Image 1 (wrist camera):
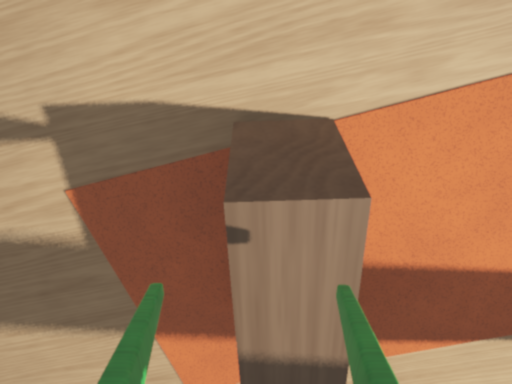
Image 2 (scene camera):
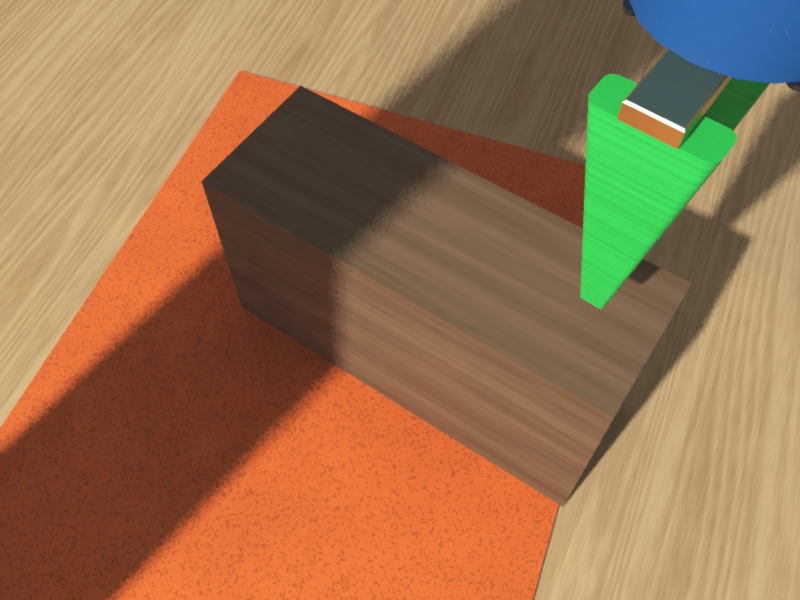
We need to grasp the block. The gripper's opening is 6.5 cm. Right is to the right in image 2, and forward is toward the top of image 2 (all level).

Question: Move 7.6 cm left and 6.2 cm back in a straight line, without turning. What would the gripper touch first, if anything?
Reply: Nothing
